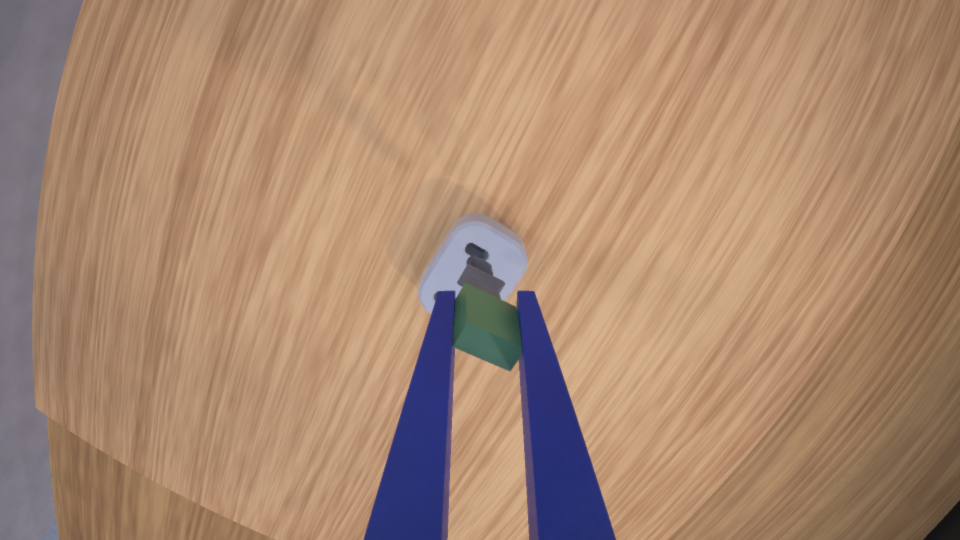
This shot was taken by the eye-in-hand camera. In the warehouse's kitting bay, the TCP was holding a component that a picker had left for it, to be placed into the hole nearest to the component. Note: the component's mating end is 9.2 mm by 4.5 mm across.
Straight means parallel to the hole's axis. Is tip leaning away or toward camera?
toward

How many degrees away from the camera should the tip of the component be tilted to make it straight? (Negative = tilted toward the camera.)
2°

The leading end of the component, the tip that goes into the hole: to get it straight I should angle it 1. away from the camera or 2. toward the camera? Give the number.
1

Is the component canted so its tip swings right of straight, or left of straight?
Left

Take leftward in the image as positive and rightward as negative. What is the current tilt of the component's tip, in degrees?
3°

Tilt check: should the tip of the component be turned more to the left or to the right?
right

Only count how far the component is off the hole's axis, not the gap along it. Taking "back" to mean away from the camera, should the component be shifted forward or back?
back

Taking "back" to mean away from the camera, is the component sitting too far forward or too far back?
too far forward

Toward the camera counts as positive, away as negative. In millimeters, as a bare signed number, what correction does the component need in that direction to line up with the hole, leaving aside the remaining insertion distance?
-1.2

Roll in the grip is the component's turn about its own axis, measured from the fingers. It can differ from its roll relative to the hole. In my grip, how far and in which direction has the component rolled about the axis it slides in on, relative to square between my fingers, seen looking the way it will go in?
29° clockwise

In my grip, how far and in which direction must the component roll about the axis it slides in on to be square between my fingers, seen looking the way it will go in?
29° counterclockwise

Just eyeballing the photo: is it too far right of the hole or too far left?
It's too far right.
